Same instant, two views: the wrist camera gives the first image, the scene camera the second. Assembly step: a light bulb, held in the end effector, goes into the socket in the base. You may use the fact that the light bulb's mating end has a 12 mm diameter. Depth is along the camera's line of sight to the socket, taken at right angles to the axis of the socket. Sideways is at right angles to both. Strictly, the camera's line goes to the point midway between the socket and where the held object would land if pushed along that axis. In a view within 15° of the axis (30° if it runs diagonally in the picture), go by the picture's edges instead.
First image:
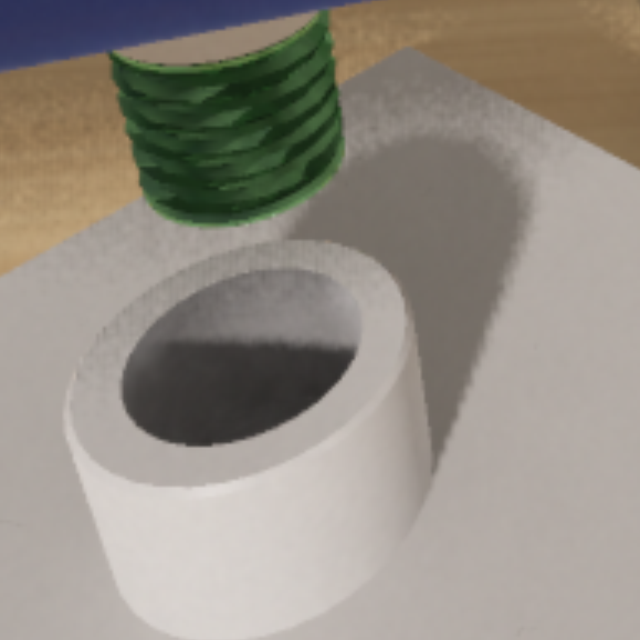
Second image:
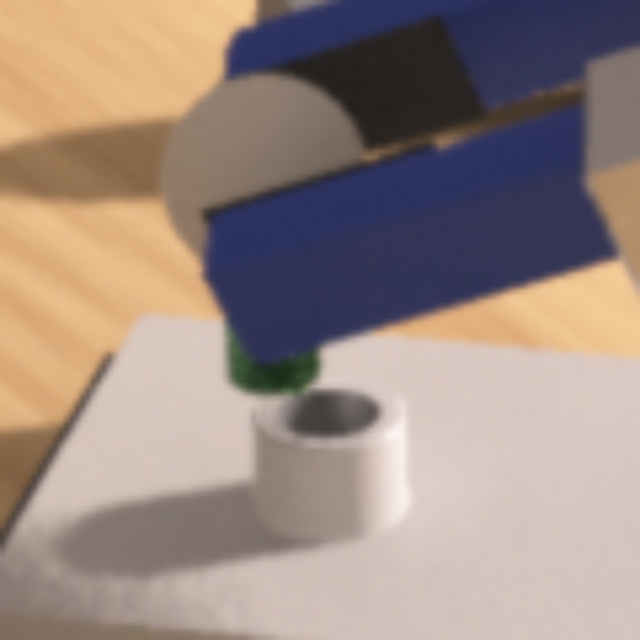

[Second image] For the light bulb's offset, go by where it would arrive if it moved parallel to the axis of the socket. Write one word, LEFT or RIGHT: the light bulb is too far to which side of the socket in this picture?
LEFT

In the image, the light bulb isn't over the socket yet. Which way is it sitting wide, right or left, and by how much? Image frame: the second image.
Left, 6.5 mm

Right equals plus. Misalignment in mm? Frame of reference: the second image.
-6.5 mm

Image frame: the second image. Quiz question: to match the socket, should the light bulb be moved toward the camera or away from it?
Away from it

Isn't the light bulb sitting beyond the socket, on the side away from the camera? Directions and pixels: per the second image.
No

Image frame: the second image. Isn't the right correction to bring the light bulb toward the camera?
No
